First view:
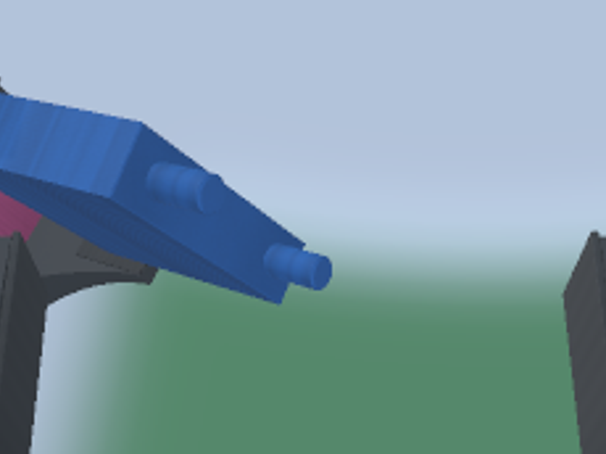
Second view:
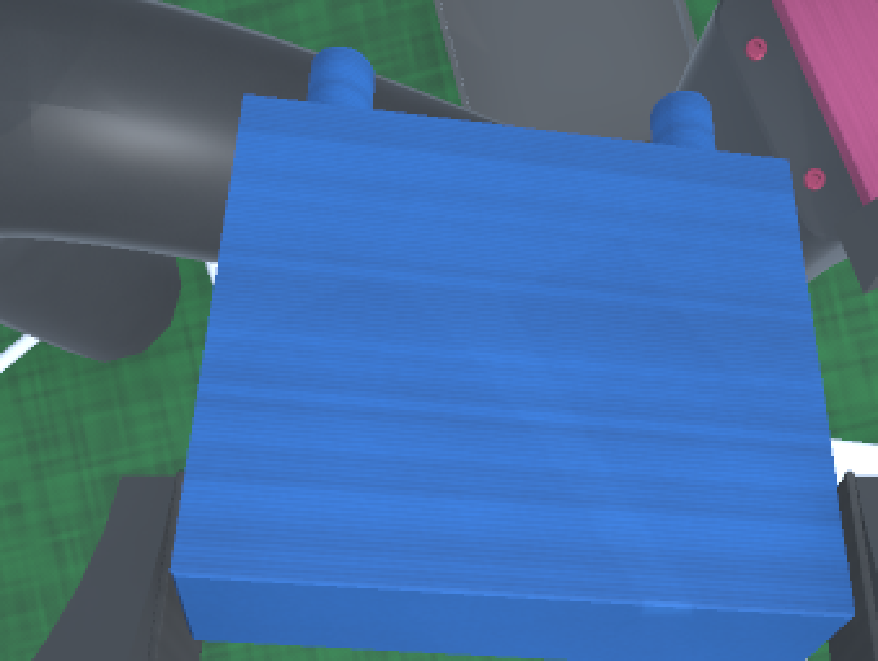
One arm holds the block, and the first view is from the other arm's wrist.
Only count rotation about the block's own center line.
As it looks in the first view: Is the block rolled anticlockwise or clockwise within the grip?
Anticlockwise
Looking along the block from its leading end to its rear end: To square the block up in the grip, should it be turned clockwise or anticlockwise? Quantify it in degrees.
Clockwise, 9 degrees
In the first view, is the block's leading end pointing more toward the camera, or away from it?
Toward
